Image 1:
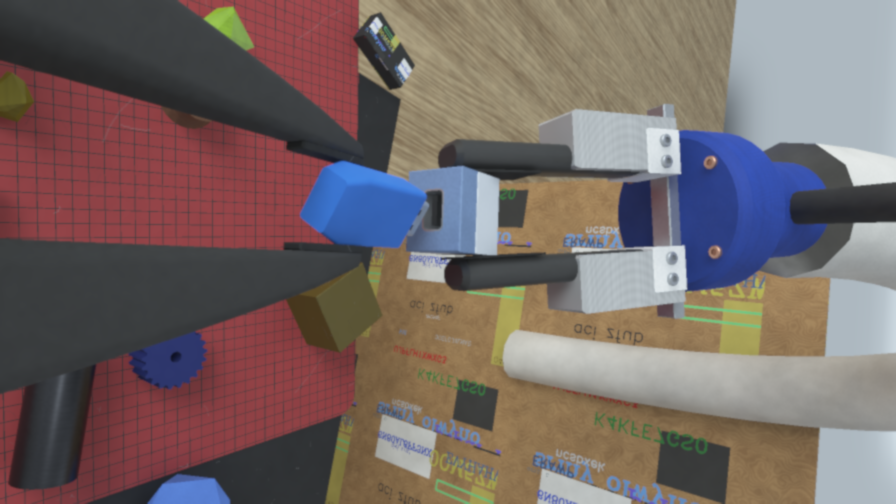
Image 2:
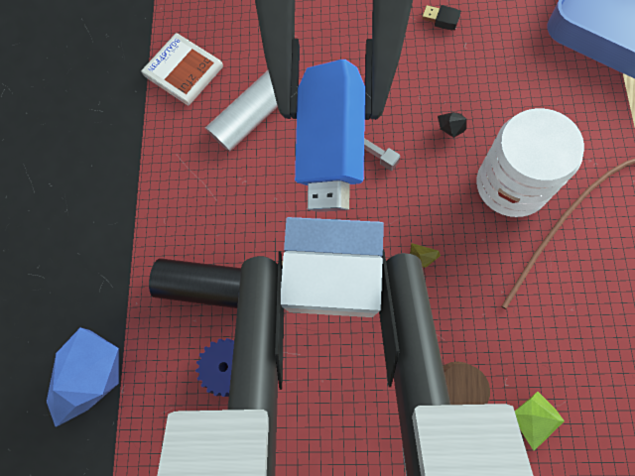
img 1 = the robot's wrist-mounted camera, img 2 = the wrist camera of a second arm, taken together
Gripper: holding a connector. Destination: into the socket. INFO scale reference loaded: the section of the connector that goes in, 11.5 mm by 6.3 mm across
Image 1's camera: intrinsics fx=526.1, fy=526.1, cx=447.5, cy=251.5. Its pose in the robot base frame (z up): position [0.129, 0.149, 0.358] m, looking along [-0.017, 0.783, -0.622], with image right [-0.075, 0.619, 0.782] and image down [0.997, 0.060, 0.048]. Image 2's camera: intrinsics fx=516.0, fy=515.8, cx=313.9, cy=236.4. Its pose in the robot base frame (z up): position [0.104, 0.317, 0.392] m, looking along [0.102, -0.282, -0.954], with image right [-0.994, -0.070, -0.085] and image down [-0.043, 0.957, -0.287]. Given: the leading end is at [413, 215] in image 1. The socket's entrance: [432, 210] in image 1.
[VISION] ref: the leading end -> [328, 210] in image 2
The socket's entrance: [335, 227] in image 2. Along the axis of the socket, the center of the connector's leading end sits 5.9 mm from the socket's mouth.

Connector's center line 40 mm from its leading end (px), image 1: [329, 201]
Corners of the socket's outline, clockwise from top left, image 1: [424, 191], [442, 189], [441, 229], [423, 229]
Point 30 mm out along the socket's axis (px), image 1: [366, 196]
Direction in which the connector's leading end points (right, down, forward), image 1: [0.43, 0.02, 0.90]
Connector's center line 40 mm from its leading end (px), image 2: [331, 76]
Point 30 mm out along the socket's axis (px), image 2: [340, 129]
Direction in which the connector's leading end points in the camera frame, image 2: [-0.03, 1.00, -0.07]
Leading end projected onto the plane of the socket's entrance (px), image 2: [326, 229]
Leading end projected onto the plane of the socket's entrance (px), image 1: [425, 217]
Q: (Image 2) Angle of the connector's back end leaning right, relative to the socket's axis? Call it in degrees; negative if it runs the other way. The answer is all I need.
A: -2
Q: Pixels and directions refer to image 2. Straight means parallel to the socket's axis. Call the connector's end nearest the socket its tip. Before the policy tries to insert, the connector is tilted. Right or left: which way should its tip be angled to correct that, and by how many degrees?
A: Left, 2 degrees
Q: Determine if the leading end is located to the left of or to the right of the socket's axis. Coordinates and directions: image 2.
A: Left
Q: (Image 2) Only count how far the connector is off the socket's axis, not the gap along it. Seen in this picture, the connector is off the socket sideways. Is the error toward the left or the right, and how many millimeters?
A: Toward the left, 2.3 mm
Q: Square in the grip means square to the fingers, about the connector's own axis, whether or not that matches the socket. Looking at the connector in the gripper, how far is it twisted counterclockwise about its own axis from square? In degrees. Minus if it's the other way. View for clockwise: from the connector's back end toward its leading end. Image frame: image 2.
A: -32
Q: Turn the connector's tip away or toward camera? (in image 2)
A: toward
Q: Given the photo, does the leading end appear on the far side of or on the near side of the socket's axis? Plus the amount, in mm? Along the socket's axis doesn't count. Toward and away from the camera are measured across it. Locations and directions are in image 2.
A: Far side, 2.9 mm
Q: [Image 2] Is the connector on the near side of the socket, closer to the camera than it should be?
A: No
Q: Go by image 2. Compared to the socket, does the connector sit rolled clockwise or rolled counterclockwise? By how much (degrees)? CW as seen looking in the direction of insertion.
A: Clockwise, 32°
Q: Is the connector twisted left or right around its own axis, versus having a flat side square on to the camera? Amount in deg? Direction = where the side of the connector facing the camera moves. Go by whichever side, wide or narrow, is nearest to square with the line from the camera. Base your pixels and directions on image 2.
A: Left, 33°
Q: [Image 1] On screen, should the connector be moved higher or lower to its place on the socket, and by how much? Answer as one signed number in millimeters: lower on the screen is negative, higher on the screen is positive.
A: +2.9 mm
